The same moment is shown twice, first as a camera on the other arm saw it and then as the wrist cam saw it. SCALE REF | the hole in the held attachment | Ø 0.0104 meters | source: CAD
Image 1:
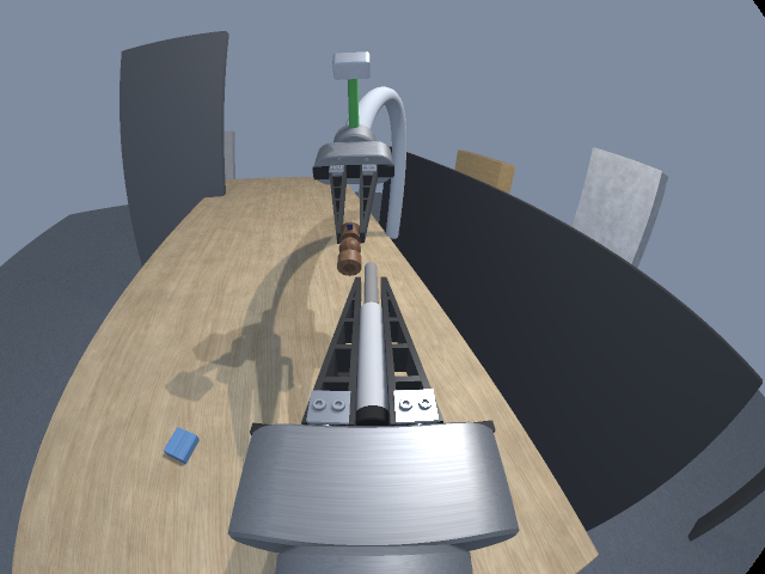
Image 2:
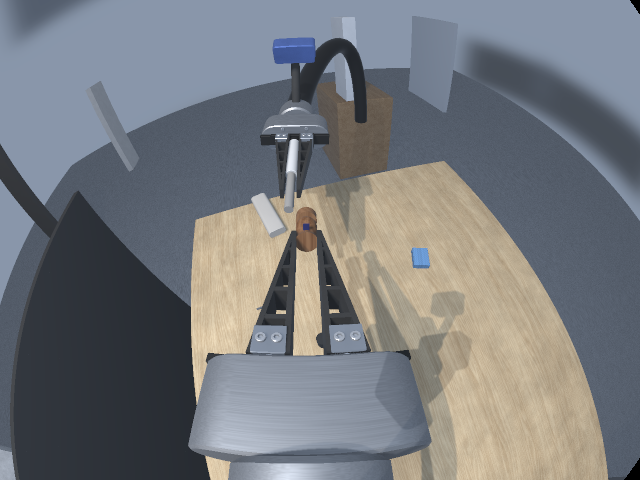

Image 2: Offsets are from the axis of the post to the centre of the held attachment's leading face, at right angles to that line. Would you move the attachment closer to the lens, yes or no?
Yes
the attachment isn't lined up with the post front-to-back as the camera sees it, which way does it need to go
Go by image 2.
forward, toward the camera
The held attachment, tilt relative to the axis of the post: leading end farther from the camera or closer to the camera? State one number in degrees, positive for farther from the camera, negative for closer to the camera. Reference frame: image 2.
19
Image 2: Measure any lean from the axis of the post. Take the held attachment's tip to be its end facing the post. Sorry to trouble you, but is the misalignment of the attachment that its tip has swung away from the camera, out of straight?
Yes
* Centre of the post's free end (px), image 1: (370, 267)
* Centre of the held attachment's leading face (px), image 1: (349, 268)
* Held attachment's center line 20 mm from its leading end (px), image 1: (349, 251)
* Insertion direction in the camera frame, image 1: [0.00, 0.52, -0.85]
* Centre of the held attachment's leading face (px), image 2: (306, 215)
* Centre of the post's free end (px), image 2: (288, 209)
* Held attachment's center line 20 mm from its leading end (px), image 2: (306, 225)
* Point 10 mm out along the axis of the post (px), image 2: (288, 216)
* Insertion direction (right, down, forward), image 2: [0.00, -0.77, 0.63]
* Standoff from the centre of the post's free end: 5.6 mm
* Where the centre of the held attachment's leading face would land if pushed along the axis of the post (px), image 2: (306, 212)
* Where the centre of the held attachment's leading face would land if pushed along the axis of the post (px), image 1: (348, 271)
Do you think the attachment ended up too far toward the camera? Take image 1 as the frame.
No
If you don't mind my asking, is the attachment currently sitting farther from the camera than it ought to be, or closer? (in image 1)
farther
